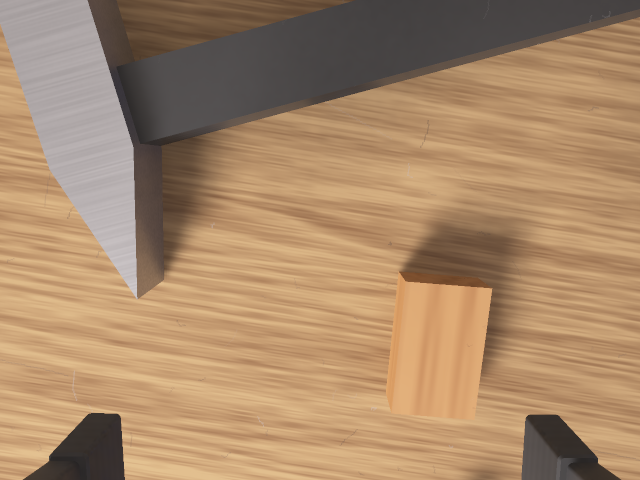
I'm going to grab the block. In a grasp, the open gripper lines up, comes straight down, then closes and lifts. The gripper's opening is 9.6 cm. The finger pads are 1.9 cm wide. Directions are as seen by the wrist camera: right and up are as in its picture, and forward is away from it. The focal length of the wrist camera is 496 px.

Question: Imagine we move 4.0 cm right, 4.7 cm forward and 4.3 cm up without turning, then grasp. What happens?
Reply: It's held firmly, and lifts cleanly.

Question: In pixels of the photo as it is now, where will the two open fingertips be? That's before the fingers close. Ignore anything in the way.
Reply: (298, 265) and (585, 266)

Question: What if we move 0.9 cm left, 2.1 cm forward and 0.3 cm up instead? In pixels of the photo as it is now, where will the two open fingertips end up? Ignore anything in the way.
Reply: (120, 413) and (458, 414)

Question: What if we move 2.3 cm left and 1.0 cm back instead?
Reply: (4, 474) and (437, 475)

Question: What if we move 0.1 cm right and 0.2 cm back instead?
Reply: (126, 459) and (532, 460)

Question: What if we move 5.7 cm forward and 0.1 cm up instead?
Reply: (187, 382) and (457, 383)

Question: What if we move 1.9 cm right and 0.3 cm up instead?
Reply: (200, 443) and (599, 444)
